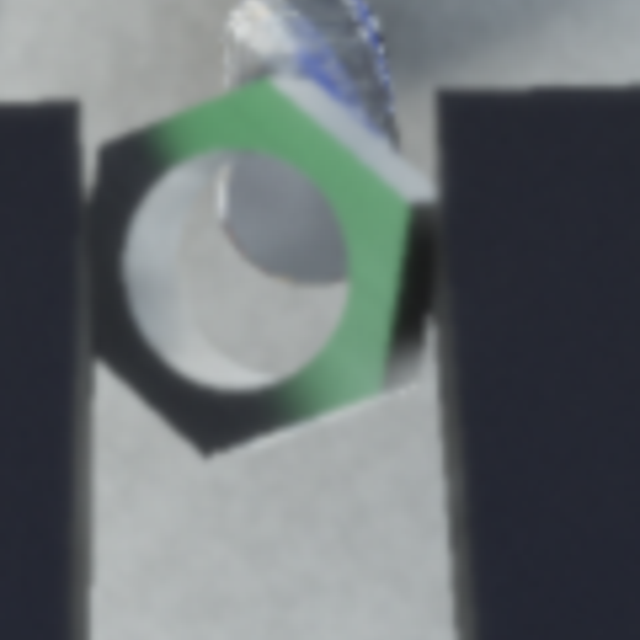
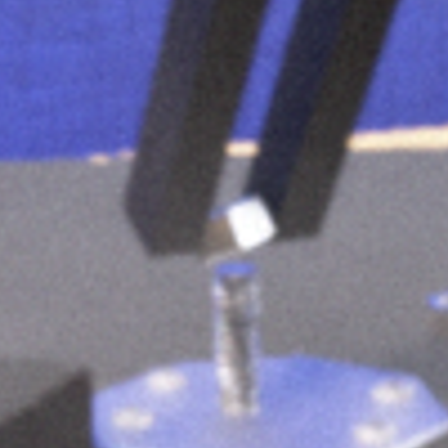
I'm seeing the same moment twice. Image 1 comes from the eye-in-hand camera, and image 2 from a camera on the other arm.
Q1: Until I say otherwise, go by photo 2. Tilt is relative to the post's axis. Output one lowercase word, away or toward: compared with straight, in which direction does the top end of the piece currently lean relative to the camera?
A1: away

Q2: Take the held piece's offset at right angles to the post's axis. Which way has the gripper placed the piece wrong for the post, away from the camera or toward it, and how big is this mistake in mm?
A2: Toward the camera, 1 mm.

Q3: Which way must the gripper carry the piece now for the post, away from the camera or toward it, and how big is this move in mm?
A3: Away from the camera, 1 mm.

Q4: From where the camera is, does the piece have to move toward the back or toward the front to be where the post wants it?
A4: back

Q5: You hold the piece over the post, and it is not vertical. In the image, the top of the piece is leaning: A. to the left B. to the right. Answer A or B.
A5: A

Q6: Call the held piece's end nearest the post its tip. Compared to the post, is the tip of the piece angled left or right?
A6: Right.

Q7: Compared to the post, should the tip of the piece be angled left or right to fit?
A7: Left.
